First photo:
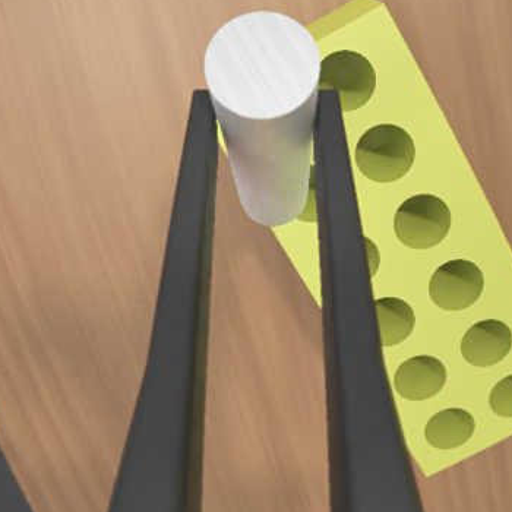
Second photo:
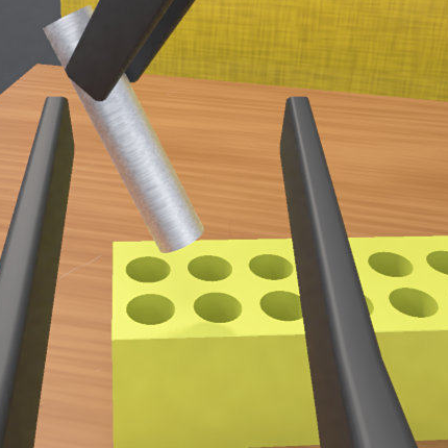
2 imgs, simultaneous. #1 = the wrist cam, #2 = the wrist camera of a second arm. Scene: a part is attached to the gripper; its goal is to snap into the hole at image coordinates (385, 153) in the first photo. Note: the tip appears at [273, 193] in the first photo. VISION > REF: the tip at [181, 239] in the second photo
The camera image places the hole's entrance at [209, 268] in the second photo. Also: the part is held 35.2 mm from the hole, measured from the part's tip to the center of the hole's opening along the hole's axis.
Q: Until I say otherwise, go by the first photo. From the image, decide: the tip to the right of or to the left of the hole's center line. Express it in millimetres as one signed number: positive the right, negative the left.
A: -34.7
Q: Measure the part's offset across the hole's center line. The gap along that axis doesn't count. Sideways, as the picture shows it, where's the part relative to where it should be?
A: Too far left
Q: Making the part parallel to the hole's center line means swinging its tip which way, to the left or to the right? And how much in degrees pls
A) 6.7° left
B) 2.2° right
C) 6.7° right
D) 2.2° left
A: C
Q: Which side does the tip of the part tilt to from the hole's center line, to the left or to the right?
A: Left
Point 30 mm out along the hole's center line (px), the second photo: [213, 208]
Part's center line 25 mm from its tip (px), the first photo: [271, 169]
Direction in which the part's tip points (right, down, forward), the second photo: [0.44, 0.88, 0.17]
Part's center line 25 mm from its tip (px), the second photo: [151, 181]
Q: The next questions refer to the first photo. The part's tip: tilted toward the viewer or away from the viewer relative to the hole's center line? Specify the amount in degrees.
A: Away, 30.0°
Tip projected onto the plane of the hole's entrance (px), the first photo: [274, 159]
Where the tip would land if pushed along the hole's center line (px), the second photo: [179, 316]
